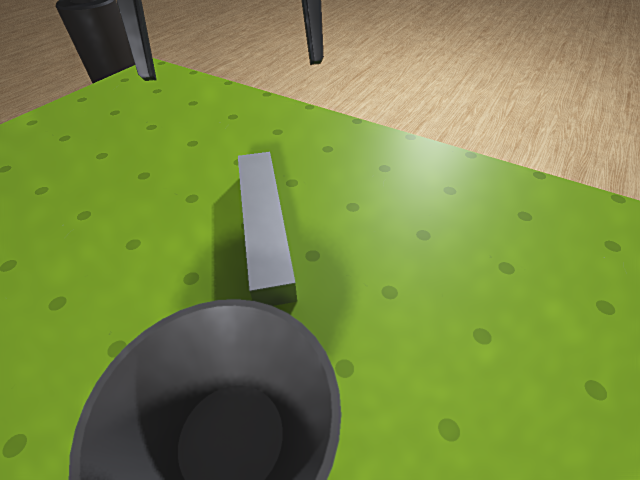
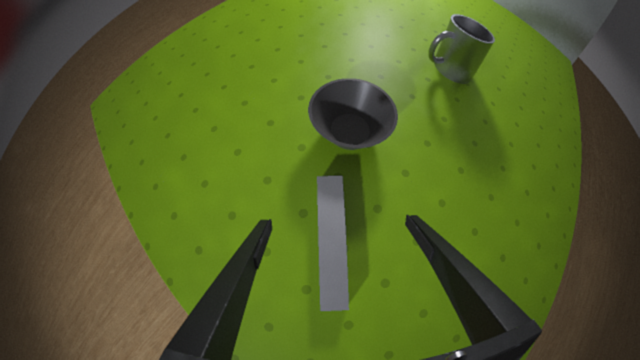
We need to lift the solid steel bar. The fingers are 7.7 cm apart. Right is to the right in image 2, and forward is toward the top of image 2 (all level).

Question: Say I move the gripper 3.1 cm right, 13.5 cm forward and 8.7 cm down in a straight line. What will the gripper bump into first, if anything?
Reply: The bowl
